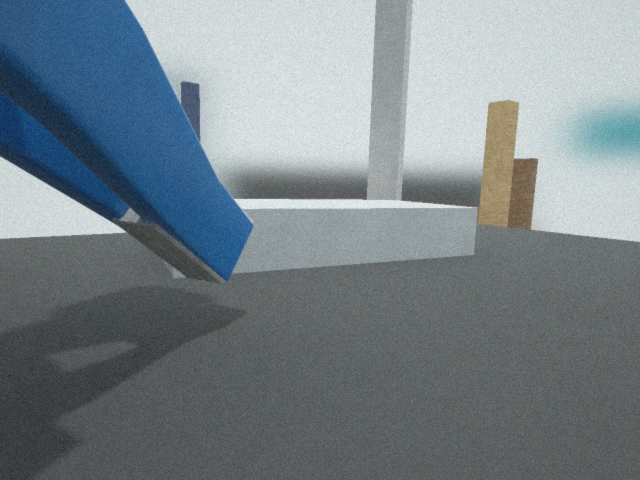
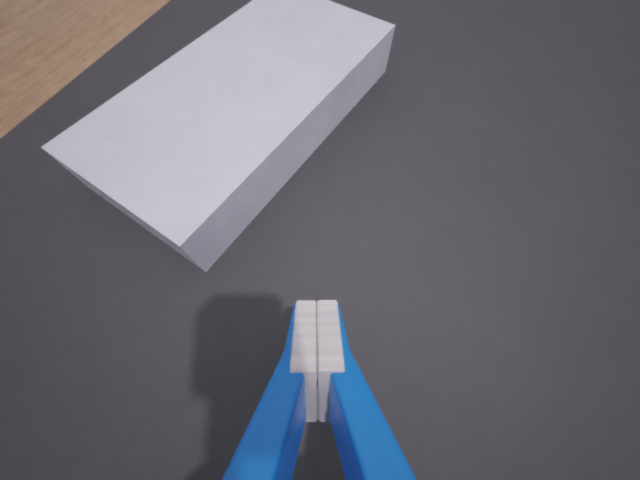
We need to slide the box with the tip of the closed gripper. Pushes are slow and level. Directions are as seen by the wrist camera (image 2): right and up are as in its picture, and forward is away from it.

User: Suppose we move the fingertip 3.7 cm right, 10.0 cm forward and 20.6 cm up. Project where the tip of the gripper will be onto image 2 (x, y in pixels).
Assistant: (365, 28)

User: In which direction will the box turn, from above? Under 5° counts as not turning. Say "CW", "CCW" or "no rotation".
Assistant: CCW
